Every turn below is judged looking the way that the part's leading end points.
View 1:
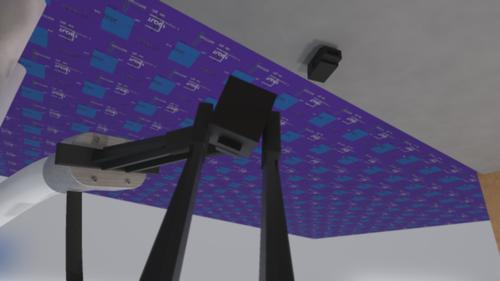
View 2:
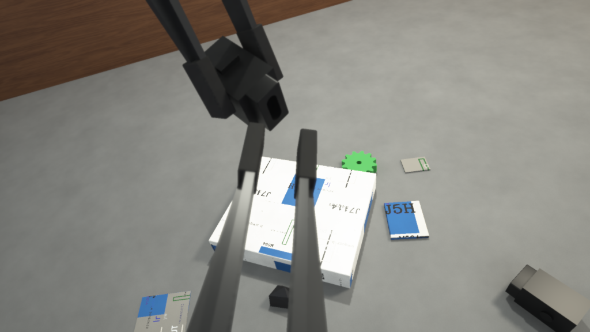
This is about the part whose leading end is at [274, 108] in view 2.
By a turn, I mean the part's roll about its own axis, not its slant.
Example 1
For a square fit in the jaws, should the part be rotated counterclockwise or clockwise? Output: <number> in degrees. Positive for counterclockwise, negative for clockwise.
15.4

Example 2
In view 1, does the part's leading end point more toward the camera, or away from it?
away

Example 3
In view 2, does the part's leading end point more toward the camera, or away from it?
toward
